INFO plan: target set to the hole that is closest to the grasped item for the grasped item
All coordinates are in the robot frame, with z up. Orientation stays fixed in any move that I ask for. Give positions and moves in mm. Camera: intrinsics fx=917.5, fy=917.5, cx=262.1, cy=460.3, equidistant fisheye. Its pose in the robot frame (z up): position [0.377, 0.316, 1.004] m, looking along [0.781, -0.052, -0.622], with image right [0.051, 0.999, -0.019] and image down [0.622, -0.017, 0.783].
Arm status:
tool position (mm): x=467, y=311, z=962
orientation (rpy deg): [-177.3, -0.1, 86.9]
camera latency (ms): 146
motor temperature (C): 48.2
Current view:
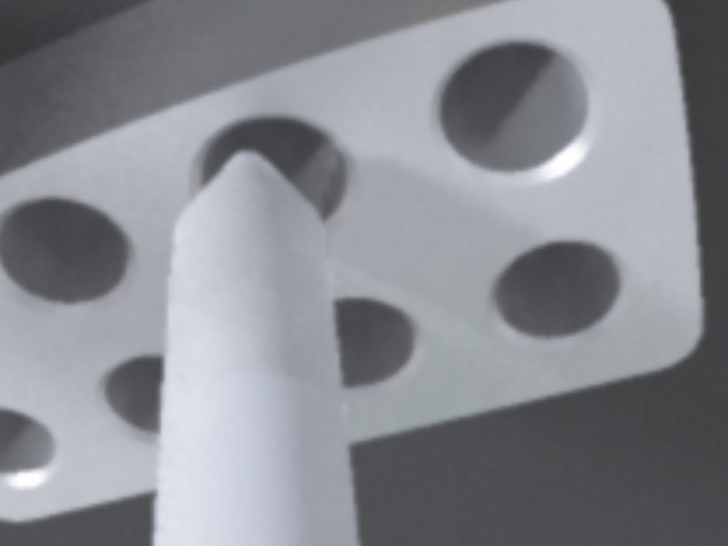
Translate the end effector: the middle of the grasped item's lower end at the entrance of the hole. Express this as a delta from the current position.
x=6, y=4, z=-3
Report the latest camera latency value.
146 ms
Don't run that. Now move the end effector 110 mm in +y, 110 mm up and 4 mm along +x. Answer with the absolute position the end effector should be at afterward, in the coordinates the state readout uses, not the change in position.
x=471, y=421, z=1072
